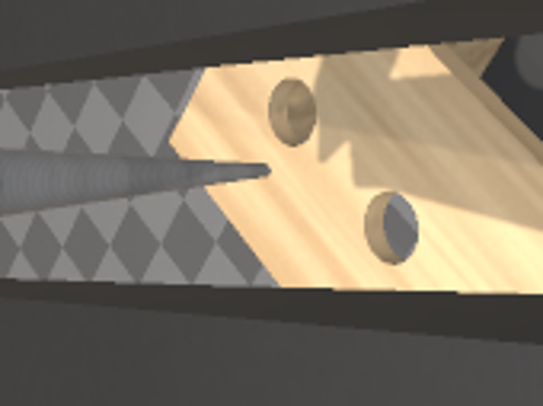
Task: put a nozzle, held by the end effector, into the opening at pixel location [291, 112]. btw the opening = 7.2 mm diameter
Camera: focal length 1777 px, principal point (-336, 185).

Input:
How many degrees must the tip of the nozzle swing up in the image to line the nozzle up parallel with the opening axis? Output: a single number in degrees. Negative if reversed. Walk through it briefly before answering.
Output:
Tip at (265, 170)
30 mm back along its center line: (28, 180)
If it were straight, that would be at (11, 193)
The difference has a component of 11.8 px up in the image
At about 10.65 px/mm, that's 11.8 / 10.65 = 1.1 mm
Its tail end leans asin(1.1 / 30) = 2° that way, so its tip points down in the image
Answer: +2
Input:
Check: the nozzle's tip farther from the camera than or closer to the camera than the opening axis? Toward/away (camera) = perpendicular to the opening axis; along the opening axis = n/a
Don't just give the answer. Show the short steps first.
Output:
Tip at (265, 170), opening at (291, 112)
Gap along the axis ≈ 7.3 mm
Pushed straight in, it lands at (322, 165)
Its miss has a component of 26.2 px closer to the camera
Scale that way ≈ 6.81 px/mm
Offset = 26.2 / 6.81 = 3.8 mm
Answer: closer
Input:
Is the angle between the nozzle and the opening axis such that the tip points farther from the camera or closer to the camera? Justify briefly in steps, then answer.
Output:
Tip at (265, 170)
30 mm back along its center line: (28, 180)
If it were straight, that would be at (11, 193)
The difference has a component of 16.8 px closer to the camera
At about 5.88 px/mm, that's 16.8 / 5.88 = 2.9 mm
Its tail end leans asin(2.9 / 30) = 6° that way, so its tip points farther from the camera
Answer: farther
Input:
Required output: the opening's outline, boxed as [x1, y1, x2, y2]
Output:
[268, 77, 316, 146]
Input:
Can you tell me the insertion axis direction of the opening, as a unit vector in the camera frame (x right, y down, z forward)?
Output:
[0.93, -0.08, 0.37]
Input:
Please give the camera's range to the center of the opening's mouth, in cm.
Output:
19.7 cm
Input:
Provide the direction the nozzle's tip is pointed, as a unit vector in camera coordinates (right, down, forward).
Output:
[0.89, -0.04, 0.45]
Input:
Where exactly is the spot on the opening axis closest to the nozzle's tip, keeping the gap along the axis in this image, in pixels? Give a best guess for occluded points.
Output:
(235, 116)
